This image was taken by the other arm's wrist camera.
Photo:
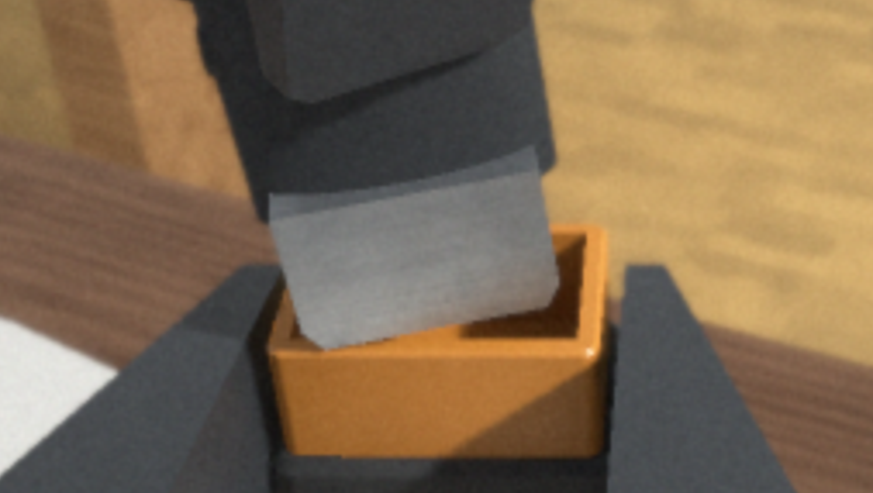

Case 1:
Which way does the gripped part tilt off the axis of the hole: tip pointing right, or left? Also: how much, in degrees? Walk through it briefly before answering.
Tip at x=431, y=289
10 mm back along its center line: x=406, y=182
If it were straight, that would be at x=419, y=181
The difference has a component of 13.1 px left
At about 13.4 px/mm, that's 13.1 / 13.4 = 1.0 mm
Its rear end leans asin(1.0 / 10) = 6° that way, so its tip points right
Answer: Right, 6°

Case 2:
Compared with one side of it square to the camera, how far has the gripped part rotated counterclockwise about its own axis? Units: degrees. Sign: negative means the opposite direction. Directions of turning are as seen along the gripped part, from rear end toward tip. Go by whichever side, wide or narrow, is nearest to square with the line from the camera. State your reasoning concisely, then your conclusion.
Across its tip, its midline runs from x=324, y=310 to x=538, y=268
Square to the camera, that would run from x=324, y=313 to x=538, y=265
So it's rolled about 3° clockwise
Answer: -3

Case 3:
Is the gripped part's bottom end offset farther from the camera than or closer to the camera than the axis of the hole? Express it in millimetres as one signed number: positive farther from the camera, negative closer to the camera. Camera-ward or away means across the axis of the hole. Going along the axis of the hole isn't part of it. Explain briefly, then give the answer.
Tip at x=431, y=289, hole at x=443, y=283
Gap along the axis ≈ 1.1 mm
Pushed straight in, it lands at x=433, y=300
Its miss has a component of 15.6 px closer to the camera
Scale that way ≈ 7.27 px/mm
Offset = 15.6 / 7.27 = 2.1 mm
Answer: -2.1

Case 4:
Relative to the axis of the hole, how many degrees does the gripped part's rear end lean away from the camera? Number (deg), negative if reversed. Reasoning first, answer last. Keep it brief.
Tip at x=431, y=289
10 mm back along its center line: x=406, y=182
If it were straight, that would be at x=419, y=181
The difference has a component of 1.1 px farther from the camera
At about 7.03 px/mm, that's 1.1 / 7.03 = 0.2 mm
Its rear end leans asin(0.2 / 10) = 1° that way, so its tip points closer to the camera
Answer: 1

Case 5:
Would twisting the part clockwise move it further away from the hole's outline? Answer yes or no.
No

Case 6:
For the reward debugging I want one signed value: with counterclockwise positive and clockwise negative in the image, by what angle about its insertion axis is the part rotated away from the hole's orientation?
11°
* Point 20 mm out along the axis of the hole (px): x=419, y=60
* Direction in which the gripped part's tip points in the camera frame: [0.11, 0.77, 0.62]
